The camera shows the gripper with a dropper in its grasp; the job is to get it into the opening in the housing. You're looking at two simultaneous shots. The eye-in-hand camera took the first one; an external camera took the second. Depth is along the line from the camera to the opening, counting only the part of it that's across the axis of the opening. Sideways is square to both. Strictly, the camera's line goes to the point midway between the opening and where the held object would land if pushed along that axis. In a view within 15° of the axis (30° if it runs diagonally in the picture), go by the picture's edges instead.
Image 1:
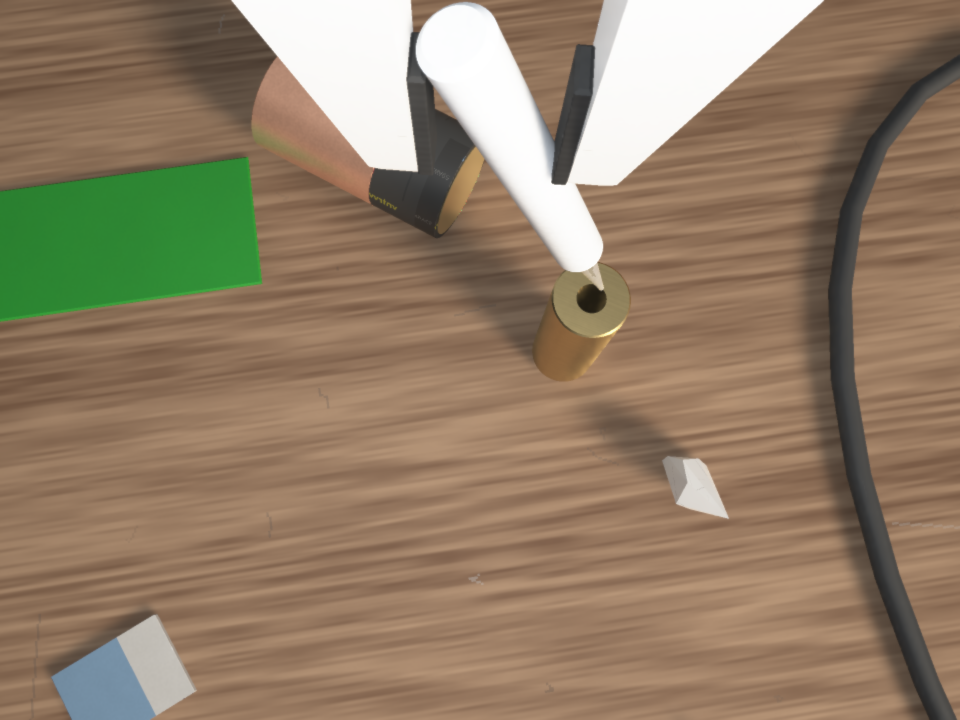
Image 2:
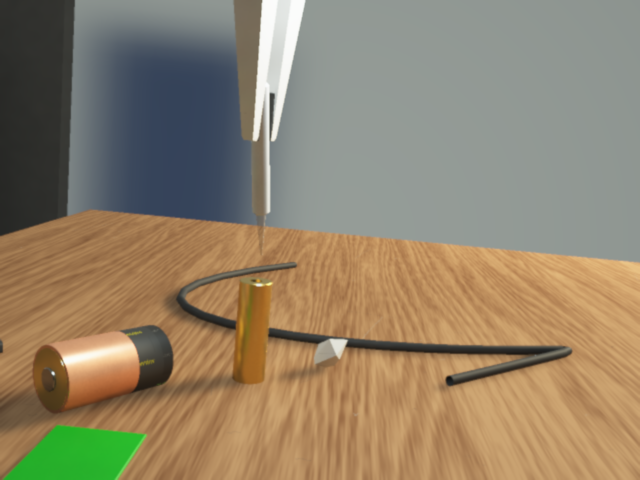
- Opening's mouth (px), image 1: (591, 298)
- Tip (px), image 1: (601, 287)
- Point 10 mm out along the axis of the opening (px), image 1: (598, 286)
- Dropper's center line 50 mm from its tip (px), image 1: (550, 202)
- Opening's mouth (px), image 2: (256, 280)
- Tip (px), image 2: (261, 255)
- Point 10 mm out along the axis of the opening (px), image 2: (257, 263)
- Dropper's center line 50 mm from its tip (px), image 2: (260, 171)
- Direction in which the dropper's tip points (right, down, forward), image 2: [-0.03, 0.89, 0.45]
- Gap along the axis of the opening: 15 mm
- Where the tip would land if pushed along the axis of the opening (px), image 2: (259, 281)
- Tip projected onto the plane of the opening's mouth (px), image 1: (590, 306)
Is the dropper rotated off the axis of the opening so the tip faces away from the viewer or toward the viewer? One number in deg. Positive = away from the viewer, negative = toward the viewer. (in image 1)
9
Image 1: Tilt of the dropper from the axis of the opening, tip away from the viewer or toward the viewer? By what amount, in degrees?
Away, 9°
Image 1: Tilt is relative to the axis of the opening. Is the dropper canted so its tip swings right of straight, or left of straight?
Right
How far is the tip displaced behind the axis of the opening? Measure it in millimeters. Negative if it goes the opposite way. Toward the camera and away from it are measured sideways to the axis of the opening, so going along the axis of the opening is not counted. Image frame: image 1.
-2
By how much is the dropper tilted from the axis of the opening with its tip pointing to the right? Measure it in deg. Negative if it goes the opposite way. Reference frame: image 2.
5
